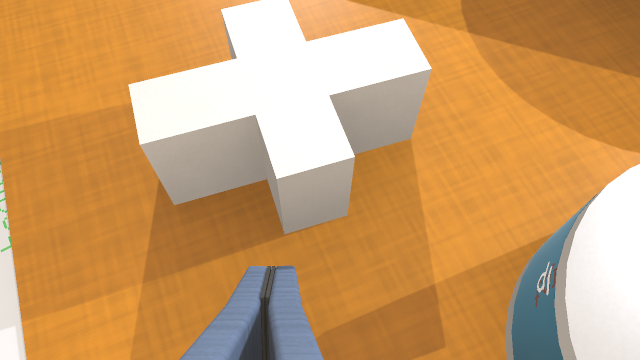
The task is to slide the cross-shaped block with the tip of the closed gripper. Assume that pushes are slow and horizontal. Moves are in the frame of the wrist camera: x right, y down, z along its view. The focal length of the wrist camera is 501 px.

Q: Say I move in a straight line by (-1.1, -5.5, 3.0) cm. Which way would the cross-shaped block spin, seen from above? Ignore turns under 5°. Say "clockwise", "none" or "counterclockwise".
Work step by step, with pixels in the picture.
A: The push goes from (272, 312) to (245, 96).
In the picture, it goes mostly up.
The center of mass is at (285, 114). Projected to the push's height, it's at (285, 119).
The push's line passes left of the center of mass.
Pushing up, left of the center of mass, turns it clockwise.
Answer: clockwise
